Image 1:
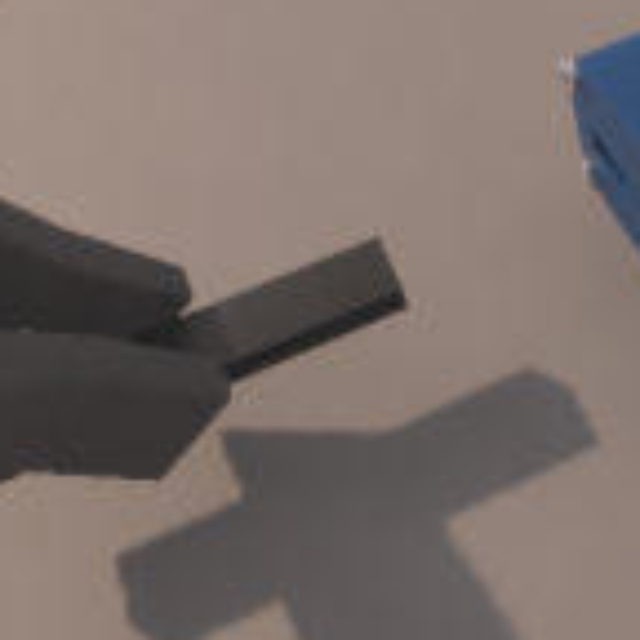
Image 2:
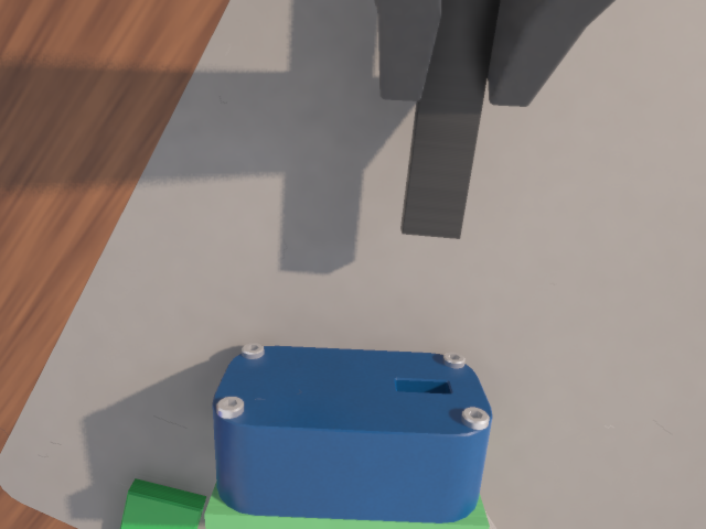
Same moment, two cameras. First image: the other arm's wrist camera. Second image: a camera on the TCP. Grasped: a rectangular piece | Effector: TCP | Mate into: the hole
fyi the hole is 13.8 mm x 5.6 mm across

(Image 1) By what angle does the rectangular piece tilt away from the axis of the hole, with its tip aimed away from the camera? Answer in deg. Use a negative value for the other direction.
-2
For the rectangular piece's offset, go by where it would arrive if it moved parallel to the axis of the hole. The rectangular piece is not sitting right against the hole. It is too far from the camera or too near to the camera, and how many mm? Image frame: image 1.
Too near to the camera, by 1.7 mm.
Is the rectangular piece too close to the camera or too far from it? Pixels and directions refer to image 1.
Too close
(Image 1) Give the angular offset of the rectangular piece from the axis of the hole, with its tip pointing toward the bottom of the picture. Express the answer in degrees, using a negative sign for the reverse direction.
2
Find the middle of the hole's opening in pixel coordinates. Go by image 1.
(610, 162)
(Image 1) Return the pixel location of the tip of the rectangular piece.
(393, 271)
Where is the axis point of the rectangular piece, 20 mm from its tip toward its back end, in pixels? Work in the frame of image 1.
(271, 322)
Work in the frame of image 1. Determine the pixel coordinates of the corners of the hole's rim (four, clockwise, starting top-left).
(591, 128), (625, 176), (628, 197), (595, 150)
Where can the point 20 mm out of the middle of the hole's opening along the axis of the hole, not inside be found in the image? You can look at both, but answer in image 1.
(505, 209)
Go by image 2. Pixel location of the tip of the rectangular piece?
(429, 233)
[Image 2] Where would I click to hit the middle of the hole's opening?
(423, 385)
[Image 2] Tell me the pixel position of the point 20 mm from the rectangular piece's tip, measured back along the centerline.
(442, 145)
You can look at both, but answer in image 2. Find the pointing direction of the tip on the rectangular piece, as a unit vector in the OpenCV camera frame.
[-0.09, 0.94, 0.33]
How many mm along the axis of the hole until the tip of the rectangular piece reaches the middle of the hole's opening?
40.8 mm
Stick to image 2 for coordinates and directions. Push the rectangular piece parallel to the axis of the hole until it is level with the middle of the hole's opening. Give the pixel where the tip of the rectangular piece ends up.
(413, 385)
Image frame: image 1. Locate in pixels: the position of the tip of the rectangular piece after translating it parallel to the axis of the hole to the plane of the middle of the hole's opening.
(615, 171)
